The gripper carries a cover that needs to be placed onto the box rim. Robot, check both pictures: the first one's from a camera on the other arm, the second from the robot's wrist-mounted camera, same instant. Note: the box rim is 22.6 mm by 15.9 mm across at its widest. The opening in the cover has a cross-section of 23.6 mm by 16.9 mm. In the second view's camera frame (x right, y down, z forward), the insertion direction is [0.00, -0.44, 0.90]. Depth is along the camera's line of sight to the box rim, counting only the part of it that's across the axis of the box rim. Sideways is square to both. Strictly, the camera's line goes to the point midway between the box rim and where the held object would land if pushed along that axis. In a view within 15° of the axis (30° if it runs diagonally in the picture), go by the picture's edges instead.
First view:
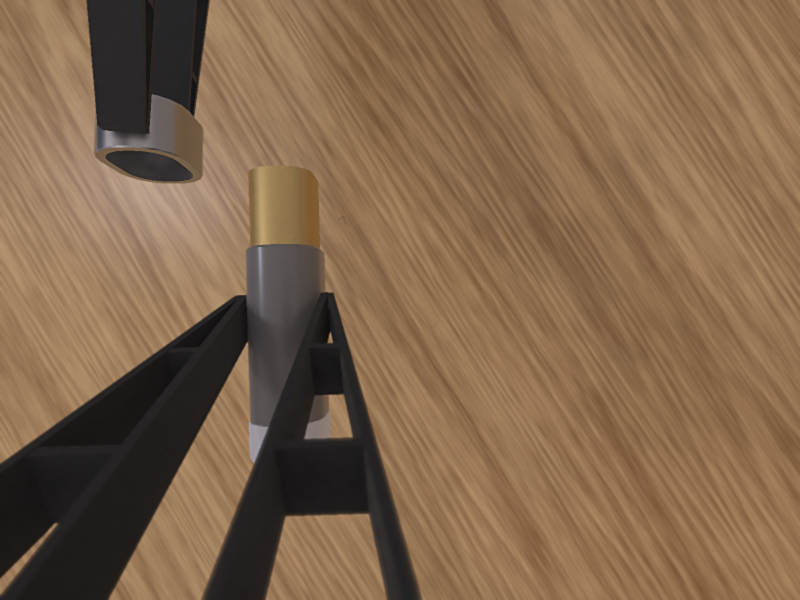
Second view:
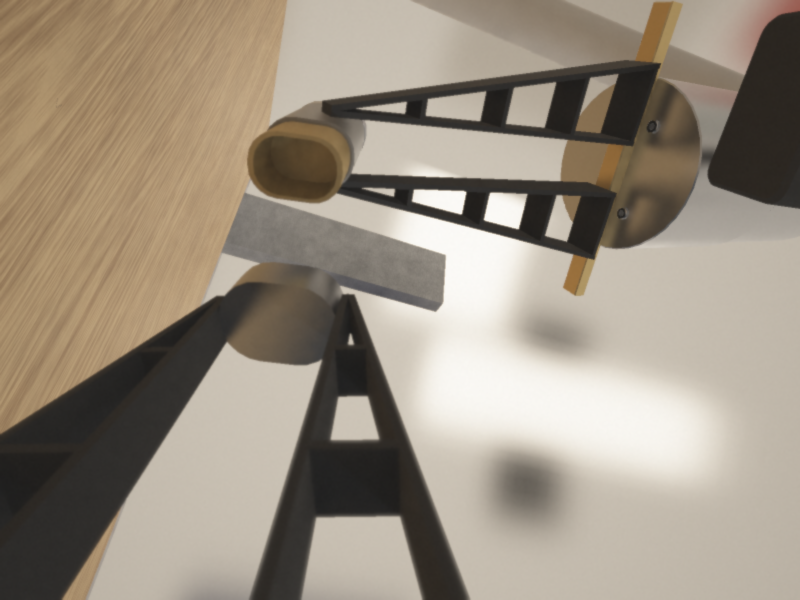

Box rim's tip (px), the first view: [284, 178]
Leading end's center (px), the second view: [291, 301]
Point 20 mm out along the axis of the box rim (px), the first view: [282, 102]
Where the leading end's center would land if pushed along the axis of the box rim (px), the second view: [294, 295]
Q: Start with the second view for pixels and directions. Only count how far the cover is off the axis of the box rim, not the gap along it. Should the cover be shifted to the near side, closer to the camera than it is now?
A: Yes
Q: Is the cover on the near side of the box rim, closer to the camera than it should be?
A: No
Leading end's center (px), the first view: [152, 167]
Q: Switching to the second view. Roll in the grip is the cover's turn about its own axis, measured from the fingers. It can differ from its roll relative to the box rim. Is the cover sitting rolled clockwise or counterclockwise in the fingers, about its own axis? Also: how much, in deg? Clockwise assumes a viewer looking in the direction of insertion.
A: 7° clockwise
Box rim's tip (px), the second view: [295, 168]
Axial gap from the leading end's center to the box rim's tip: 3.5 mm
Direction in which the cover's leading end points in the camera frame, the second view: [0.05, -0.42, 0.90]
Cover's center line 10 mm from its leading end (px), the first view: [152, 129]
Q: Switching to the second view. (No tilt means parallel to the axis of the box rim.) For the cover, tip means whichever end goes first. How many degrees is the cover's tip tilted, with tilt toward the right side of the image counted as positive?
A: 3°
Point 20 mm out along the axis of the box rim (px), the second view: [276, 188]
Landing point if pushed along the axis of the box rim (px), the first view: [152, 181]
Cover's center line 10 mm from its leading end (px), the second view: [281, 319]
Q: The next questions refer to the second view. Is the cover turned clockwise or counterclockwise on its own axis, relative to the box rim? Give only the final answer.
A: Counterclockwise
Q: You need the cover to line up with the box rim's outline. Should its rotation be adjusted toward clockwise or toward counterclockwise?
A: It should be adjusted toward clockwise.
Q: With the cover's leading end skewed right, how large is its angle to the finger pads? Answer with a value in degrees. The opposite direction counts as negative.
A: 3
